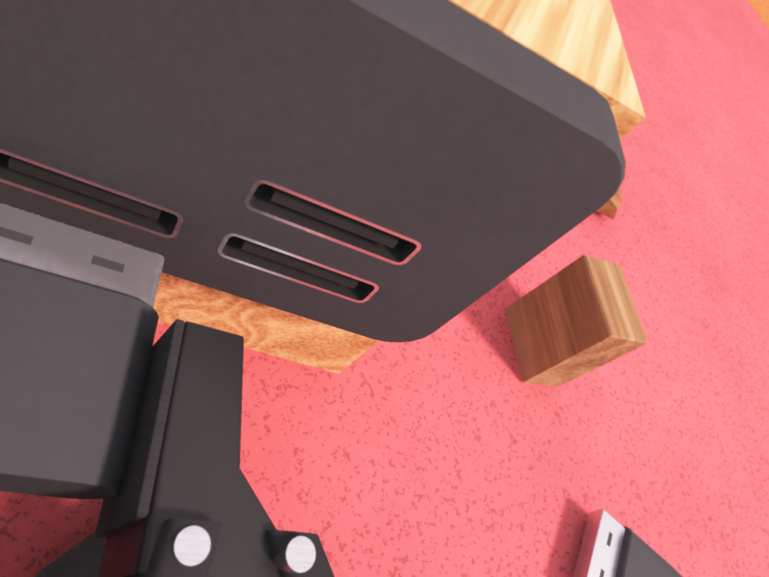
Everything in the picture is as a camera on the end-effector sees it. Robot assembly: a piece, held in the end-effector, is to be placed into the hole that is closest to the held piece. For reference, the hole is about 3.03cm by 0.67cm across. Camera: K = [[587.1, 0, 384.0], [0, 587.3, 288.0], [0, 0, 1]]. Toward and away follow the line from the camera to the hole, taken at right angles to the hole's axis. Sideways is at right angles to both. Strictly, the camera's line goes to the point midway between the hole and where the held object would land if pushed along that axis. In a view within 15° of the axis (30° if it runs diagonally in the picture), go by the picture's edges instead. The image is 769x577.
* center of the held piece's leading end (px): [67, 234]
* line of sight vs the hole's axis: 54 degrees
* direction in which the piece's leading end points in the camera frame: [0.00, -0.86, 0.51]
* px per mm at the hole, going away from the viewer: 3.5
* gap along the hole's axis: 8.6 mm
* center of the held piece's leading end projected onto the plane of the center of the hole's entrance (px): [84, 195]
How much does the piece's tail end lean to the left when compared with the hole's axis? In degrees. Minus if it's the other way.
-4
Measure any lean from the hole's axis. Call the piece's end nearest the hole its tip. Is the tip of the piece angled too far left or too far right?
Too far left
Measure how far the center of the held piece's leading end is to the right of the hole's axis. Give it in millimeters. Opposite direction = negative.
-0.1
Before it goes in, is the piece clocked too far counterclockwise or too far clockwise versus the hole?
clockwise
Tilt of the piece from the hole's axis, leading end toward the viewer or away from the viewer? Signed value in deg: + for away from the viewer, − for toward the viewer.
-1
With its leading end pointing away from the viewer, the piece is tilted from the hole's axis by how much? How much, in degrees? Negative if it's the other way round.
-1
